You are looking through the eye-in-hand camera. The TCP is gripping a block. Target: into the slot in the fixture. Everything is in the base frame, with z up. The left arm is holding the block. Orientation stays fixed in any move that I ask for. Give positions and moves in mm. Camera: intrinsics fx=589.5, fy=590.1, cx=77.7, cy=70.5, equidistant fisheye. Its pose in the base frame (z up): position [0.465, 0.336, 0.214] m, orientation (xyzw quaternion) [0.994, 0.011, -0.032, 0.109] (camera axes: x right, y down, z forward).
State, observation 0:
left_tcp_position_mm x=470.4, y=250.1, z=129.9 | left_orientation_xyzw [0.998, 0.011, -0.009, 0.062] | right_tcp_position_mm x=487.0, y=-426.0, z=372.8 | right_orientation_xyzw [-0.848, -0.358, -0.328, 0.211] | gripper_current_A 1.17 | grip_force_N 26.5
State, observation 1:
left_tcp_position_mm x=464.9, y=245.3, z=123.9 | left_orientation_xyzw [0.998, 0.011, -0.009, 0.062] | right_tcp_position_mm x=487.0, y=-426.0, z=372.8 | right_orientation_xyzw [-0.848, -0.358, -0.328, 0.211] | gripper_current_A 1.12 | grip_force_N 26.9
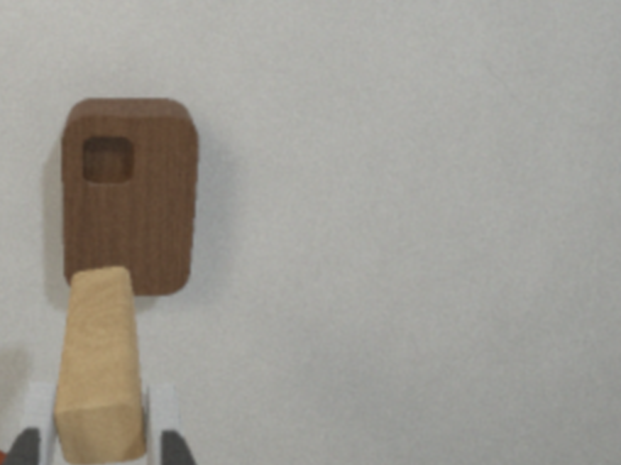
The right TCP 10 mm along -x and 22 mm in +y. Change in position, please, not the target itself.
x=-10.0, y=22.0, z=0.0
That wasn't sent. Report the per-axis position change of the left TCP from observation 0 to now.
x=-5.5, y=-4.8, z=-6.0
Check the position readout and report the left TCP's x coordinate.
464.9
